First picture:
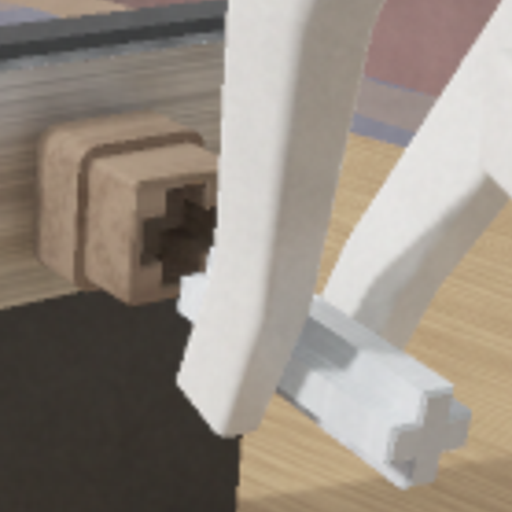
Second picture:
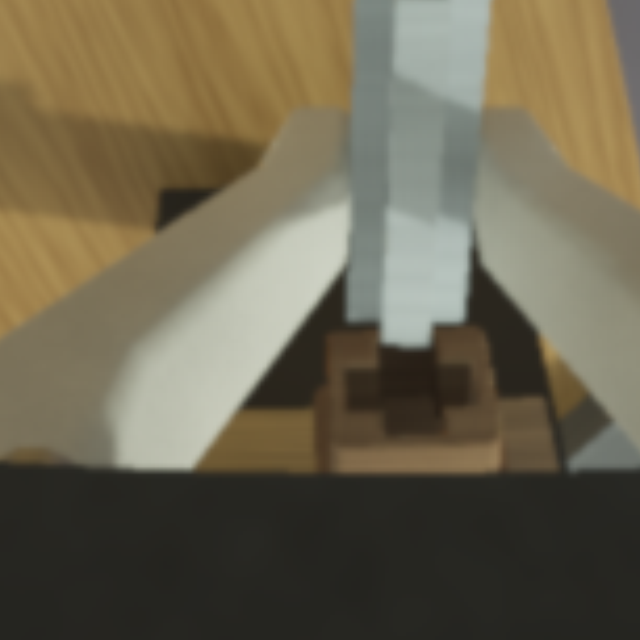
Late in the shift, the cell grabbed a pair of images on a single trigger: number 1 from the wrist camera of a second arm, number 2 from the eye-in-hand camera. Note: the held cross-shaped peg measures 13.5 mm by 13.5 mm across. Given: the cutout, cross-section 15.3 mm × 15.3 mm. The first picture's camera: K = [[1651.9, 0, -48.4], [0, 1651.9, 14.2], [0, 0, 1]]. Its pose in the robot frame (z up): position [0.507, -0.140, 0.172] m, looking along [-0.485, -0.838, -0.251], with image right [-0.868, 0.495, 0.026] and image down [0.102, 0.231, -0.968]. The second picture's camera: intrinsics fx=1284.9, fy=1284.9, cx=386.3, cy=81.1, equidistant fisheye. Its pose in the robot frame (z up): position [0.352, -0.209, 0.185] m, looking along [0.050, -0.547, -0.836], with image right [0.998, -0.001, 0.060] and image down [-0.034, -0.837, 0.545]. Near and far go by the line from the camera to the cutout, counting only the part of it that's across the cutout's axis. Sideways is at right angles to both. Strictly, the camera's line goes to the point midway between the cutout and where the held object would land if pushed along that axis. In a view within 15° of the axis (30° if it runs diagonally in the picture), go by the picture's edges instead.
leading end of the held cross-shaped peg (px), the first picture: (216, 286)
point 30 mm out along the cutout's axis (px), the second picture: (413, 186)
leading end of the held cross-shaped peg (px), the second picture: (404, 309)
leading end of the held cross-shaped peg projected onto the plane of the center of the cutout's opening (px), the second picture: (404, 353)
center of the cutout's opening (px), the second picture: (410, 384)
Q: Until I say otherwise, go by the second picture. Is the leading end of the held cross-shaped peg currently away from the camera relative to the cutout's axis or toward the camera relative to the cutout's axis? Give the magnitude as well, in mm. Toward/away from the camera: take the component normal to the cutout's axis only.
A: away, 5 mm
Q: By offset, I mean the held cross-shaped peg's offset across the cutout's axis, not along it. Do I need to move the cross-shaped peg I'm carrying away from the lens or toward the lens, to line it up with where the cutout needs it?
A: I need to move it toward the lens.
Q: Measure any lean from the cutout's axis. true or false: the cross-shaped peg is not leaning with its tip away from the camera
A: true
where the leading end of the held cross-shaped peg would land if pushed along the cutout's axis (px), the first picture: (185, 268)
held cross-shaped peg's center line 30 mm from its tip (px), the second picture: (416, 91)
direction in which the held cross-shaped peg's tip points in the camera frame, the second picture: [-0.03, 0.87, 0.50]
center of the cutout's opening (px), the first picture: (185, 235)
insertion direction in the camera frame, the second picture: [0.00, 0.84, 0.55]
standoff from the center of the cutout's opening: 7 mm
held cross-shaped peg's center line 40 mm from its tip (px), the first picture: (404, 421)
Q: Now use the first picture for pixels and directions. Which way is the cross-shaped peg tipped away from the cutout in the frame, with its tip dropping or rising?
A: rising
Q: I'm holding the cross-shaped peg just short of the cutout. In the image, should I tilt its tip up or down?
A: Down
